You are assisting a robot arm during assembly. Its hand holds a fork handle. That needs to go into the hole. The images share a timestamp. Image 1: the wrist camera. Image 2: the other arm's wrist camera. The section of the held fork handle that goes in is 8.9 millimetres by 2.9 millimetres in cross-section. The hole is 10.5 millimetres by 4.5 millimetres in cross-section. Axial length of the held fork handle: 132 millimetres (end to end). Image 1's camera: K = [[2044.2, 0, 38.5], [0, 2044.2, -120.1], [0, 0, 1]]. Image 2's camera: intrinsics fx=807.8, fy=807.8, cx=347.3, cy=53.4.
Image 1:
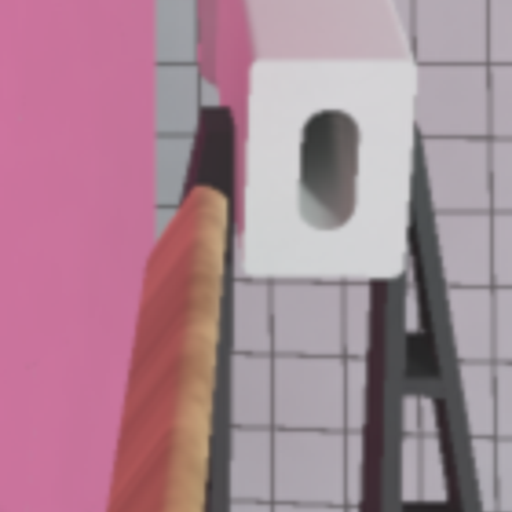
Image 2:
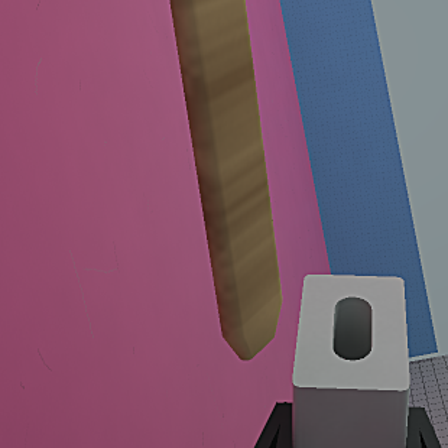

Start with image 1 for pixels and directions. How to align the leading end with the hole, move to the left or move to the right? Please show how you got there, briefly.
Leading end at (189, 214), hole at (328, 170)
Gap along the axis ≈ 0.3 mm
Pushed straight in, it lands at (188, 212)
Its miss has a component of 144.7 px to the left
Scale that way ≈ 12.9 px/mm
Offset = 144.7 / 12.9 = 11.2 mm
Answer: Right
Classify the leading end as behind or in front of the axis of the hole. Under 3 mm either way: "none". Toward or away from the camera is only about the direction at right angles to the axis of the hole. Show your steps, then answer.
Image 1: leading end at (189, 214), hole at (328, 170)
Image 2: leading end at (257, 345), hole at (352, 327)
Let g be the gap along the axis, d the offset away from image 1's camera, and s the offset to the right in image 1
s ≈ -11.2 mm
In image 1 it looks 1.0 mm out along the axis: 0.47 g + 0.88 d + 0.06 s = 1.0
In image 2 it looks -2.3 mm out along the axis: 0.75 g - 0.66 d + 0.12 s = -2.3
Solving: g = 0.3 mm, d = 1.8 mm
Answer: none
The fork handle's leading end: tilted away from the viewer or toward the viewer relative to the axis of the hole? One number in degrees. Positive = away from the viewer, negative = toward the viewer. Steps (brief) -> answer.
If it were straight, the fork handle would be seen about 29° from end-on
It's seen about 25° from end-on
Its rear end leans 29 - 25 = 4° toward the viewer, so its leading end points away from the viewer
Answer: 4
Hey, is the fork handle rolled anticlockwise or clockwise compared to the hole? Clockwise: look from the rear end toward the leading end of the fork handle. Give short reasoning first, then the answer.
Across its leading end, its midline runs from (179, 208) to (198, 220)
Matched to the hole, that would run from (177, 213) to (200, 214)
So it's rolled about 32° clockwise
Answer: Clockwise
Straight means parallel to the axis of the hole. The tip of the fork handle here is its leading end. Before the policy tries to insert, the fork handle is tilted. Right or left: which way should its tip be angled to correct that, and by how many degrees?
Left, 5 degrees
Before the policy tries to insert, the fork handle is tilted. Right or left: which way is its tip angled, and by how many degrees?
Right, 5 degrees
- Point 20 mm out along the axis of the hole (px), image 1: (361, 307)
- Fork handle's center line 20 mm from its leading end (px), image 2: (235, 188)
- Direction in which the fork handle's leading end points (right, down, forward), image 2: [0.08, 0.94, 0.33]
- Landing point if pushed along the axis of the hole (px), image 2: (257, 347)
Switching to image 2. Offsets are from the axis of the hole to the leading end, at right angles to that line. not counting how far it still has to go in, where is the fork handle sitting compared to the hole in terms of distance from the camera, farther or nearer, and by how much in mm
nearer, 3.0 mm
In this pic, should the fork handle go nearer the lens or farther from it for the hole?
Farther
